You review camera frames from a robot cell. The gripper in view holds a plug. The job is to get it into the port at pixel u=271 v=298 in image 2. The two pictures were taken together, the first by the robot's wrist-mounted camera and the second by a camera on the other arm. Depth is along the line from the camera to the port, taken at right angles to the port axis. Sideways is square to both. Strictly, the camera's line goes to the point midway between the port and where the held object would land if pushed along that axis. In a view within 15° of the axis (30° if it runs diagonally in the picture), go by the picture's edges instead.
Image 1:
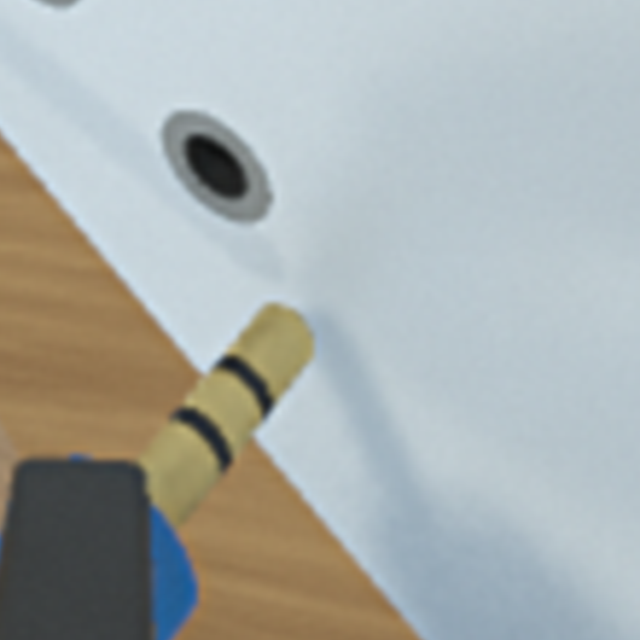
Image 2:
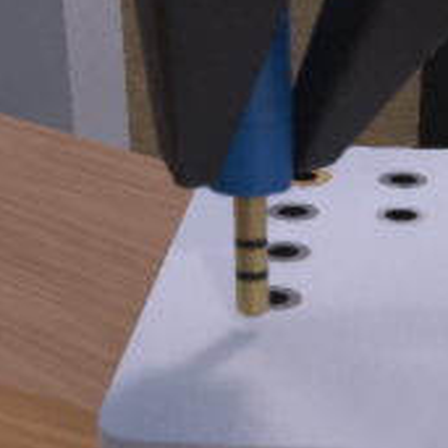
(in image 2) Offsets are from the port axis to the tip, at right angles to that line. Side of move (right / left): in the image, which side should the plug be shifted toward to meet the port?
Right
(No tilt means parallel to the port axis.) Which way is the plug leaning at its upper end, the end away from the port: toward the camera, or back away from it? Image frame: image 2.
Back away from it
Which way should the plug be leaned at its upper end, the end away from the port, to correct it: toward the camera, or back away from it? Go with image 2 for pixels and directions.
Toward the camera
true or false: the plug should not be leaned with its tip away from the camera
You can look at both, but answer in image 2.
false
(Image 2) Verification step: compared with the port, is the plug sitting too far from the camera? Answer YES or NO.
NO
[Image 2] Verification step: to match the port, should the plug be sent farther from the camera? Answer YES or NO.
YES
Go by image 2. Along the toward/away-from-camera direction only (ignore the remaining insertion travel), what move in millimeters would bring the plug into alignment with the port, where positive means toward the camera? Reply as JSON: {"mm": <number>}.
{"mm": -7.9}
